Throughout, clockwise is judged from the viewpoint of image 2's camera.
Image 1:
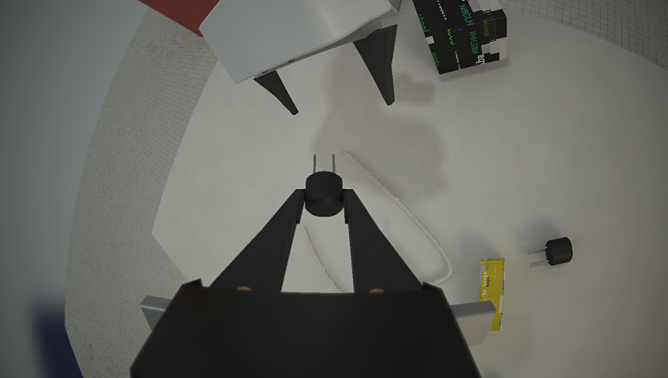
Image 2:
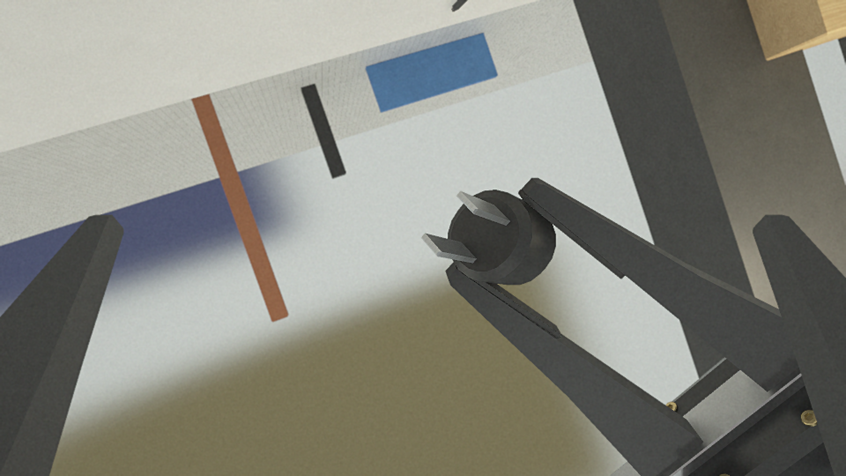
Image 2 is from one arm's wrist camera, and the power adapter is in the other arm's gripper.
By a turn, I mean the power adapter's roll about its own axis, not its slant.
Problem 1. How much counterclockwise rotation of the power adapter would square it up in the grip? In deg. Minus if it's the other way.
-1
